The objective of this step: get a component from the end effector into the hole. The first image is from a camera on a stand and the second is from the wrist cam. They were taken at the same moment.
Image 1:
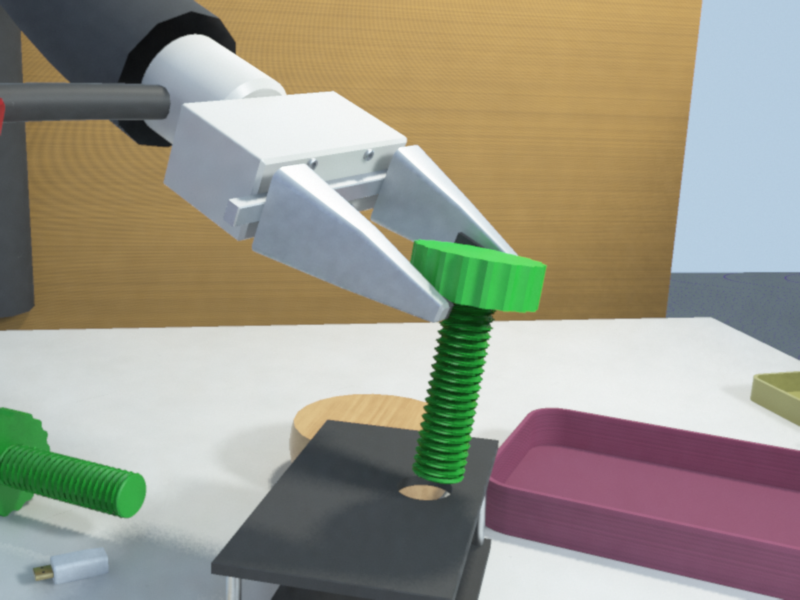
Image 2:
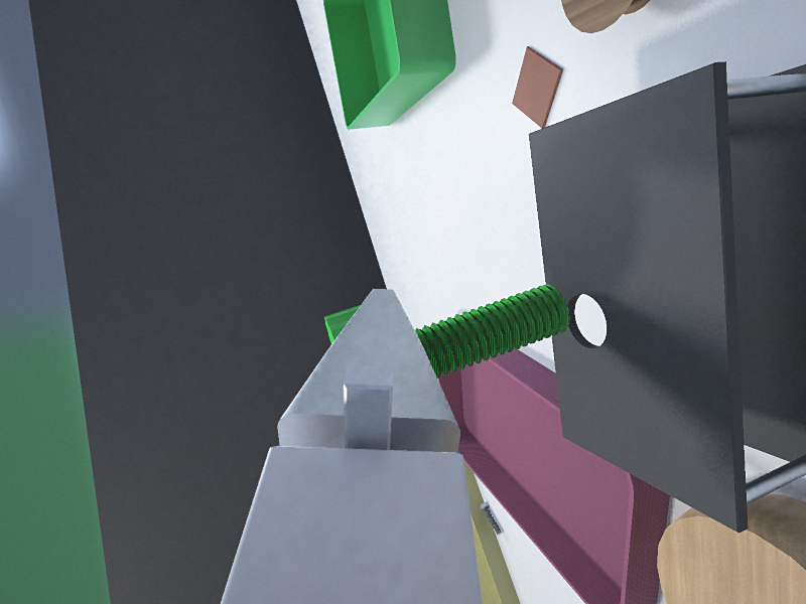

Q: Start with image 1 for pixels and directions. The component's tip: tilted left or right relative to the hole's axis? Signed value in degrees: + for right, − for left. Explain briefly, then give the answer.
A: Tip at [437, 474]
50 mm back along its center line: [462, 343]
If it were straight, that would be at [444, 345]
The difference has a component of 17.8 px right
At about 2.79 px/mm, that's 17.8 / 2.79 = 6.4 mm
Its rear end leans asin(6.4 / 50) = 7° that way, so its tip points left
=> -7
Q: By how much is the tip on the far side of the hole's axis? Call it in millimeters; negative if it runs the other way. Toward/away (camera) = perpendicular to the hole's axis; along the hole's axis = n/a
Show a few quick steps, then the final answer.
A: Image 1: tip at [437, 474], hole at [424, 487]
Image 2: tip at [554, 307], hole at [585, 321]
Let g be the gap along the axis, d the offset away from image 1's camera, and s the offset to the right in image 1
s ≈ 4.4 mm
In image 1 it looks 4.9 mm out along the axis: 0.91 g + 0.42 d = 4.9
In image 2 it looks -8.0 mm across the axis (down is positive): 0.99 d - 0.17 s = -8.0
Solving: g = 8.8 mm, d = -7.3 mm
=> -7.3
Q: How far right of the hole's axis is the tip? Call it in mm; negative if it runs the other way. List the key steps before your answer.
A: Tip at [437, 474], hole at [424, 487]
Gap along the axis ≈ 8.9 mm
Pushed straight in, it lands at [436, 496]
Its miss has a component of 11.8 px right
Scale that way ≈ 2.66 px/mm
Offset = 11.8 / 2.66 = 4.4 mm
=> +4.4
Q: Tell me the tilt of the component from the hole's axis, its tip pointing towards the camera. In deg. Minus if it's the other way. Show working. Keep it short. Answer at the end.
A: Tip at [437, 474]
50 mm back along its center line: [462, 343]
If it were straight, that would be at [444, 345]
The difference has a component of 3.9 px away from the camera
At about 0.79 px/mm, that's 3.9 / 0.79 = 4.9 mm
Its rear end leans asin(4.9 / 50) = 6° that way, so its tip points towards the camera
=> +6
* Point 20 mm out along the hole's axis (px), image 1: [427, 438]
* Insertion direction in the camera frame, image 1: [-0.04, 0.97, 0.24]
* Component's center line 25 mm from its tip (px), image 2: [496, 328]
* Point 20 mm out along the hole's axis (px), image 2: [541, 333]
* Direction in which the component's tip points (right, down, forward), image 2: [0.93, -0.31, 0.20]
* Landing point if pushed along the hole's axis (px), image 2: [573, 302]
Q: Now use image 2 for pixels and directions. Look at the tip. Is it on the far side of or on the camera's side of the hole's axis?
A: Far side
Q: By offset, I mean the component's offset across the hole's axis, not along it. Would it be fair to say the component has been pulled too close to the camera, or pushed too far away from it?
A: pushed
